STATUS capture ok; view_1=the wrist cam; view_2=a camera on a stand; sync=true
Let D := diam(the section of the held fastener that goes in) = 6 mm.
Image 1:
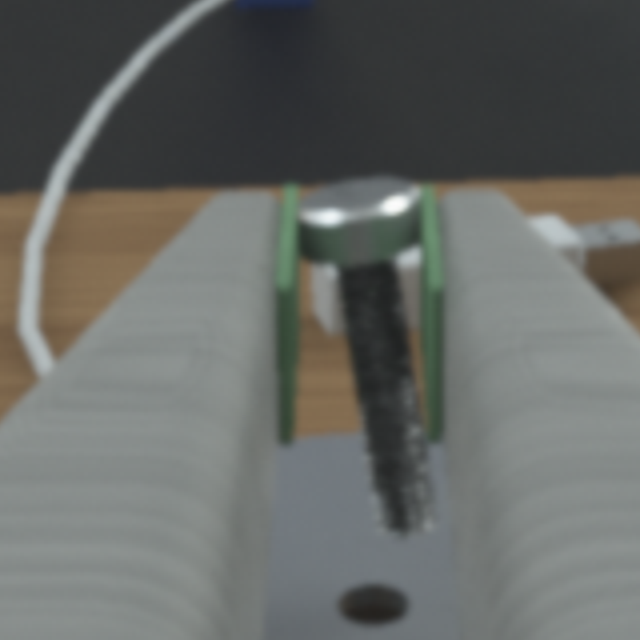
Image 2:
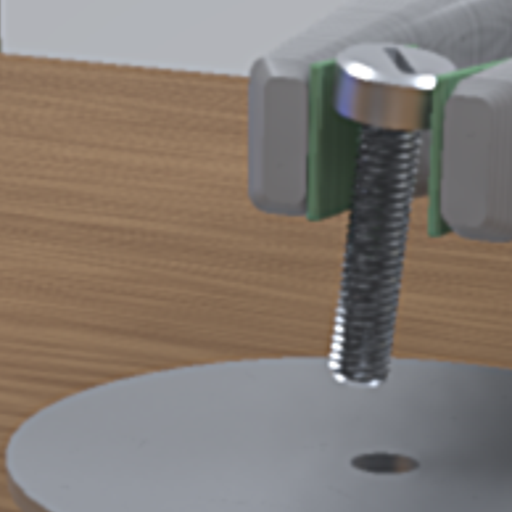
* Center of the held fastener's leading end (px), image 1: x=407, y=524
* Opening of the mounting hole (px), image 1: x=373, y=604
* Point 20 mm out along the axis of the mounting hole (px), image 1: x=372, y=412
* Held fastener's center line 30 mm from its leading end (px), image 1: x=357, y=212
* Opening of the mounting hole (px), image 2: x=384, y=463
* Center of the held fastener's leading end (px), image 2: x=358, y=374
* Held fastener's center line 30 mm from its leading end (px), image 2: x=397, y=77
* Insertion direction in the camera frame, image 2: [-0.05, 0.94, 0.34]
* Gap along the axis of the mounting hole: 8.6 mm
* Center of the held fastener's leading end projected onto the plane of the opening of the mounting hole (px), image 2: x=356, y=458
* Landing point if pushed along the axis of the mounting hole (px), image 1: x=407, y=604
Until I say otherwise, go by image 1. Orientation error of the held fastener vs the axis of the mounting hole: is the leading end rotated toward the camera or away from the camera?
Toward
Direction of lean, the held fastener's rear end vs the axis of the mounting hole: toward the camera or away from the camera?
Away
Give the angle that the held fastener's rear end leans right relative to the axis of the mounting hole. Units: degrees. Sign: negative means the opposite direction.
-9
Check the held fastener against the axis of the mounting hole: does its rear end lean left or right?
Left
